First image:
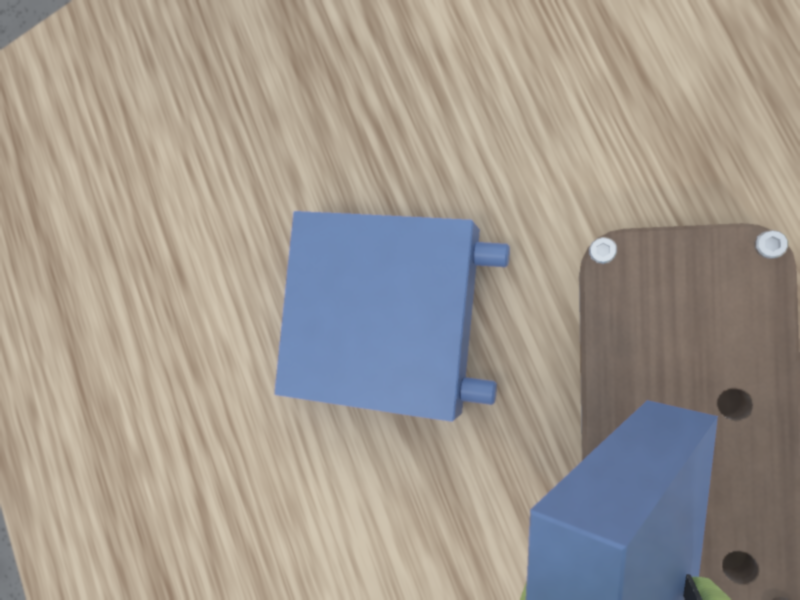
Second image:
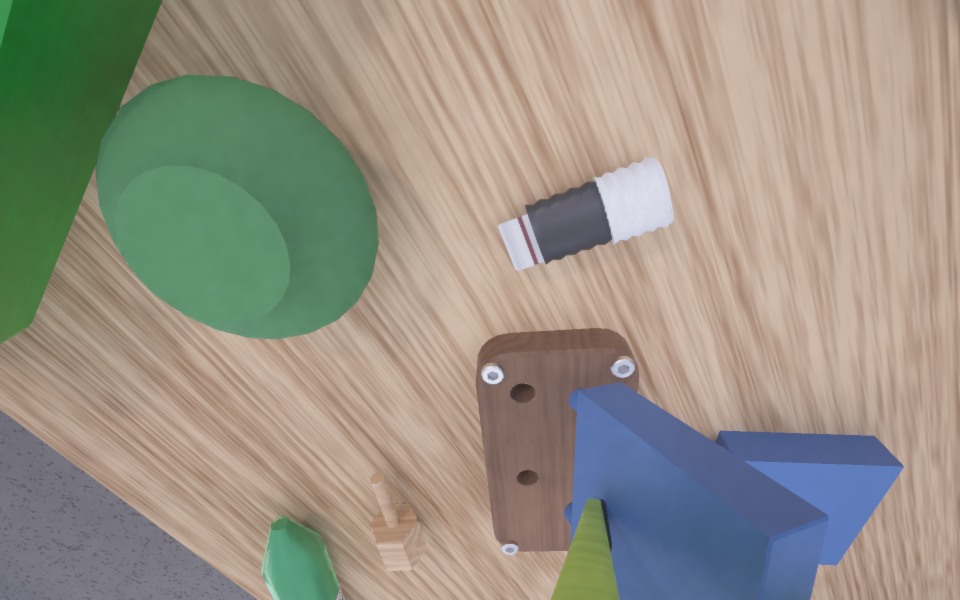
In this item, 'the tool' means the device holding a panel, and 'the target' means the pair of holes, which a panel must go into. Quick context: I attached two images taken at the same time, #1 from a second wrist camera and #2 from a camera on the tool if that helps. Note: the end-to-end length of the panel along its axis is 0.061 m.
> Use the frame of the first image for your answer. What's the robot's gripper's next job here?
Swing the panel's tail end 23.7° right and 11.3° toward the top of the picture, pivoting on its leading end. Roll it 7.0° counterclockwise, as seen from its tail end. Move the panel 13.7 mm right and 3.4 mm toward the top of the picture. Then push it straight in.
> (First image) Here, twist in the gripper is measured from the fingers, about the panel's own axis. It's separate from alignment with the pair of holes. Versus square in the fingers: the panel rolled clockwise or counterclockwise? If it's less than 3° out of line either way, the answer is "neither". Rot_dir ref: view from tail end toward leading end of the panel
counterclockwise
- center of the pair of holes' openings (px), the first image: [737, 485]
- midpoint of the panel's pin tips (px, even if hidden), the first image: [681, 508]
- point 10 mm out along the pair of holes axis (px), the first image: [751, 497]
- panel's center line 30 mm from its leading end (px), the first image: [636, 581]
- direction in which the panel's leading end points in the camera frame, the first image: [0.63, -0.15, 0.76]
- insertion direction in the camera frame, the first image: [0.28, 0.05, 0.96]
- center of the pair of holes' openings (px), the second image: [525, 438]
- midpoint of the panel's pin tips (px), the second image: [574, 455]
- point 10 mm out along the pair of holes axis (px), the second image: [527, 464]
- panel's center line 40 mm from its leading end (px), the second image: [678, 562]
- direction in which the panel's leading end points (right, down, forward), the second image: [-0.35, -0.24, 0.90]
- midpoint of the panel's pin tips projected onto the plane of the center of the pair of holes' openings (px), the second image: [569, 428]
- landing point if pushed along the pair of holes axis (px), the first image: [672, 495]
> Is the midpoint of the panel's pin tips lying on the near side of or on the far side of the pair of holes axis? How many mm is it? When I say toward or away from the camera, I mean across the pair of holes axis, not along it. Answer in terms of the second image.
near side, 2.4 mm
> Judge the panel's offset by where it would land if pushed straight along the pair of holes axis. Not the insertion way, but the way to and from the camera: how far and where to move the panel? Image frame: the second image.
2.4 mm farther from the camera
